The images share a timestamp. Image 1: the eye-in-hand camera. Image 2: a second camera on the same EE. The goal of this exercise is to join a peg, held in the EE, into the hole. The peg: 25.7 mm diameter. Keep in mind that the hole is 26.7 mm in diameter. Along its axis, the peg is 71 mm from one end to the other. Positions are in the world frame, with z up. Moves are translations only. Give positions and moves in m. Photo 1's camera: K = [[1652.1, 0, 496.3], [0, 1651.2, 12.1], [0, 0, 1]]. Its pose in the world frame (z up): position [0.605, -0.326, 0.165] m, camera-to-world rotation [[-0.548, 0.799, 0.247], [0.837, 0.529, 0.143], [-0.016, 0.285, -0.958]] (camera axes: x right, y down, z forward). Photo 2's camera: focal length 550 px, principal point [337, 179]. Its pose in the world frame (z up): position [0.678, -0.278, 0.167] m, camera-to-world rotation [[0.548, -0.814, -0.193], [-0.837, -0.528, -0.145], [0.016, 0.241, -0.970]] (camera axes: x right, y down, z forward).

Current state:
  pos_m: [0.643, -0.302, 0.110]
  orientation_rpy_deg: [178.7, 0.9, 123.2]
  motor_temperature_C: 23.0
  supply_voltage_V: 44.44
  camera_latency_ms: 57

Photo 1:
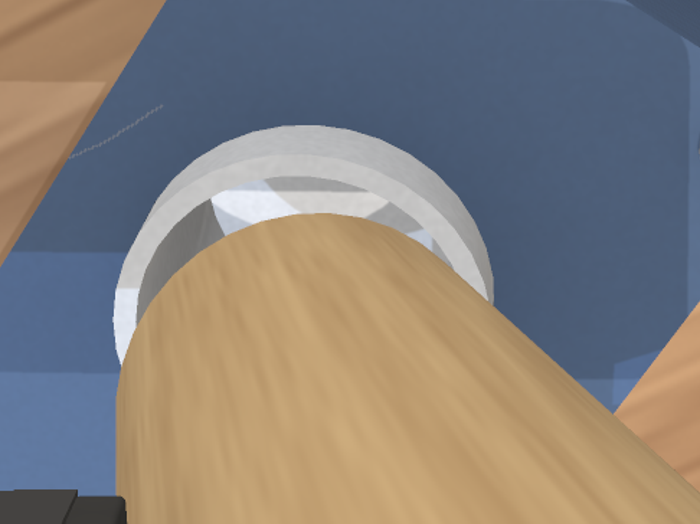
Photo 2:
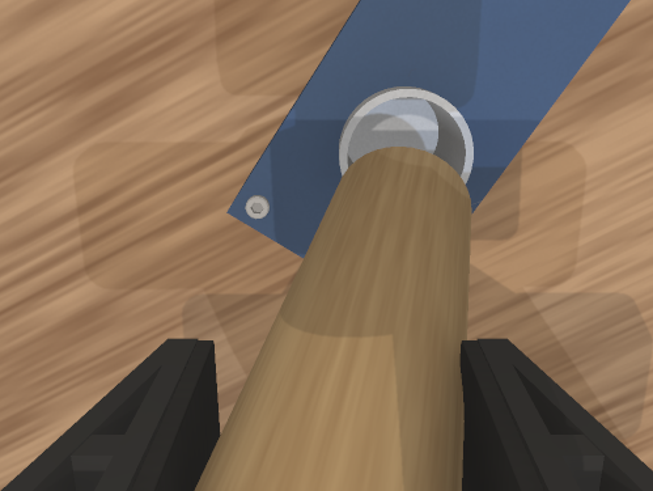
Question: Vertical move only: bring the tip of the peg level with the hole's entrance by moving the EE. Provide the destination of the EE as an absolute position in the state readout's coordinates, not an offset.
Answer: [0.643, -0.302, 0.091]
